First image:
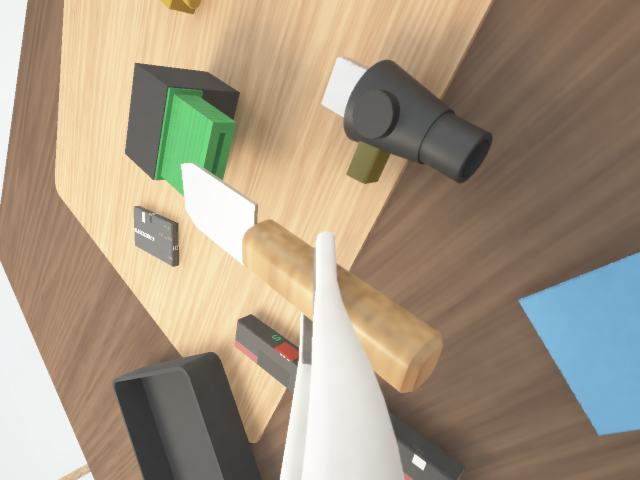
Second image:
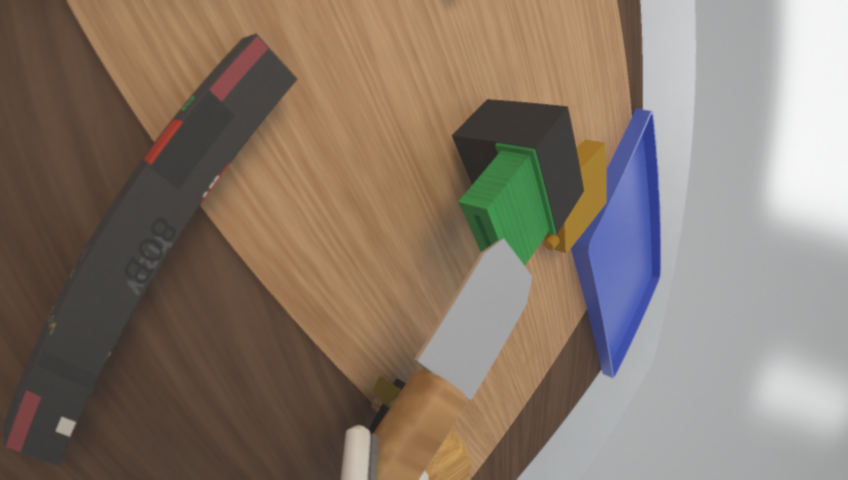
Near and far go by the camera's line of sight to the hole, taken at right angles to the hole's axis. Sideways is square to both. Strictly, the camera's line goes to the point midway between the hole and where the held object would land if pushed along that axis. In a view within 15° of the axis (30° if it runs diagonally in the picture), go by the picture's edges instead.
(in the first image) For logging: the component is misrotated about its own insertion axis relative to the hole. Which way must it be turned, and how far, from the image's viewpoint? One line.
clockwise 13 degrees
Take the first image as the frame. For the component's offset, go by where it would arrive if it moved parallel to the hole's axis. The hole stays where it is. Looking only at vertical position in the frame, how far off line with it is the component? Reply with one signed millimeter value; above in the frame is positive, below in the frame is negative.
-14 mm
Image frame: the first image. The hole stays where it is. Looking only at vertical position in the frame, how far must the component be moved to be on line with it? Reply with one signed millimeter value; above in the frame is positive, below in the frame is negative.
+14 mm
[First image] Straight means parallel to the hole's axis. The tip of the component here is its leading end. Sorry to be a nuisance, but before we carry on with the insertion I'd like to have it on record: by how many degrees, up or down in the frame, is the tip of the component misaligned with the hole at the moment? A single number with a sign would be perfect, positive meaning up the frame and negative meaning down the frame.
-4°
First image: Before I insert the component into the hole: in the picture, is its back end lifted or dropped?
Lifted
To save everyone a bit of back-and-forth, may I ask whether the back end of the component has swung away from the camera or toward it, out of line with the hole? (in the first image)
Toward
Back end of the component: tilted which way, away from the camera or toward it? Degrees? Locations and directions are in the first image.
Toward the camera, 5°
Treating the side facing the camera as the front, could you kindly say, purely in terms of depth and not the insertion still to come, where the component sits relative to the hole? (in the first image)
In front of it
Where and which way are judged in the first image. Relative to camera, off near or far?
Near
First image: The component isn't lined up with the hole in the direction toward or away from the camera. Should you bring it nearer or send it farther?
Farther
